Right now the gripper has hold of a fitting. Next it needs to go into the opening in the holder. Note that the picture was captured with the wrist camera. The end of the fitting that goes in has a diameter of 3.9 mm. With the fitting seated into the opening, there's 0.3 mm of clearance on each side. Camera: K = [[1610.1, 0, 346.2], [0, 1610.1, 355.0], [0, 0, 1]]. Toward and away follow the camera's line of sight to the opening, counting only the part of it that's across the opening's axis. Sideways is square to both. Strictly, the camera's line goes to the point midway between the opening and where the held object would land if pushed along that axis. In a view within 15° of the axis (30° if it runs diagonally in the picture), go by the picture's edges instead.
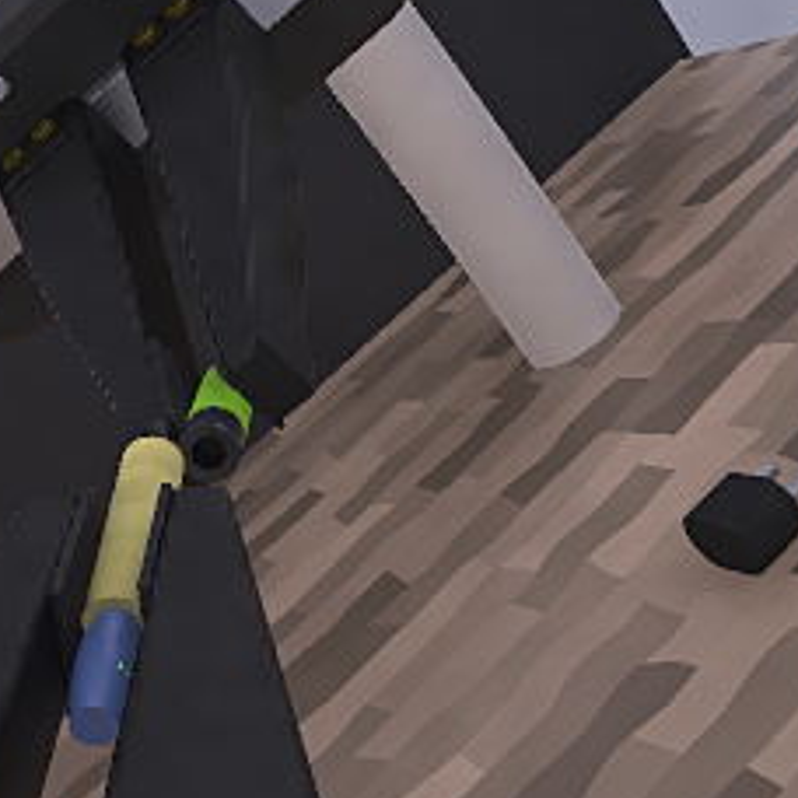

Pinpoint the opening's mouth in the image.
[208, 453]

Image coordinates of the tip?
[160, 433]

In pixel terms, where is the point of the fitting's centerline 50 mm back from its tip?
[95, 717]

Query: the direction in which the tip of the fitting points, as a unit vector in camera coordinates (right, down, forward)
[0.02, -0.48, 0.88]

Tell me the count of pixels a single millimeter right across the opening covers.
8.0

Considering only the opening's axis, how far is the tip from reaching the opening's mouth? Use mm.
8.6 mm

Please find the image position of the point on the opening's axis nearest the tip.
[202, 474]

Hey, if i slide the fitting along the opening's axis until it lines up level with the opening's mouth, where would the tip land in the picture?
[168, 413]

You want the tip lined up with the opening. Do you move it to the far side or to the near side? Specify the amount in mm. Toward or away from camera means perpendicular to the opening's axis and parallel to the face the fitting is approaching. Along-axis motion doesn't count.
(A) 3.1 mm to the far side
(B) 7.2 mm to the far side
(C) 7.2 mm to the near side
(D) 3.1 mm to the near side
A

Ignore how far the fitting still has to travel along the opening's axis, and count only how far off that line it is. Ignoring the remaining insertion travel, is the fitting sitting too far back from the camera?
No.

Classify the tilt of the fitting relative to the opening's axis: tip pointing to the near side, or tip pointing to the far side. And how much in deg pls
Near side, 14°
